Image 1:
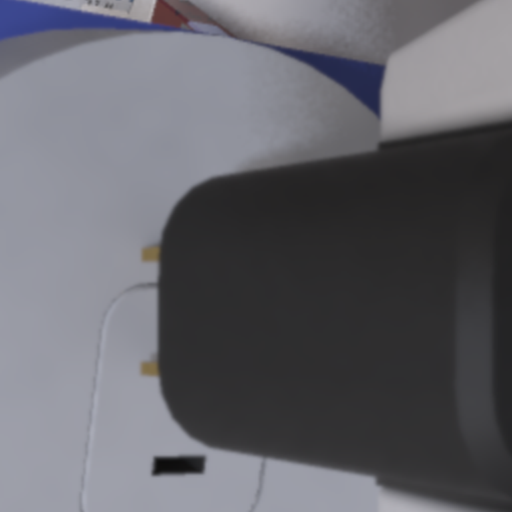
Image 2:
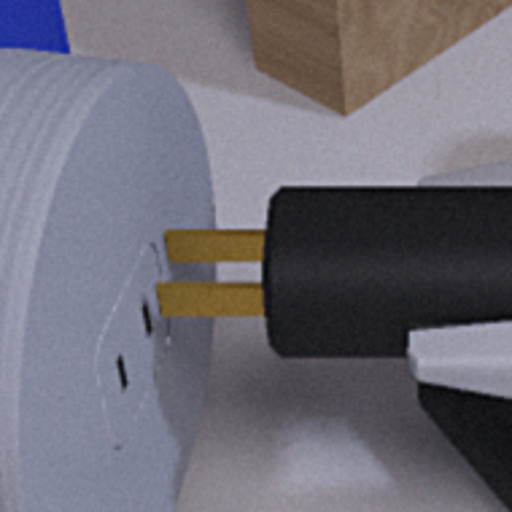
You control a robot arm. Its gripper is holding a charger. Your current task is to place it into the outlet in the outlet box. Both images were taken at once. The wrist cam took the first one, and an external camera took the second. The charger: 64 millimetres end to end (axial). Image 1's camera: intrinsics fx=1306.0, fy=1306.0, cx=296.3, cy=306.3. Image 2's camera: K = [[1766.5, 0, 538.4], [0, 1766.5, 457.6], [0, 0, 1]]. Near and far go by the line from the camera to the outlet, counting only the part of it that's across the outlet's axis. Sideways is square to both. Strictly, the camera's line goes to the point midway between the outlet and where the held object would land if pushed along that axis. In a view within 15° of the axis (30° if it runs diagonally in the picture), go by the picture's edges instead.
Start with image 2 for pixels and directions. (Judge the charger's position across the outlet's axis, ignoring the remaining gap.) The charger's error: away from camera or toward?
Away from the camera.

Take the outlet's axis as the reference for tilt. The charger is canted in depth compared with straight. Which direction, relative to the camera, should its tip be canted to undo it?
Away from the camera

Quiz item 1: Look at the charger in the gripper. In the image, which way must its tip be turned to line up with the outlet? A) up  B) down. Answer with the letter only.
A

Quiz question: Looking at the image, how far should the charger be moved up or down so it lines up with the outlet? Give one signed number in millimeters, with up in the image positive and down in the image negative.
-12.5 mm
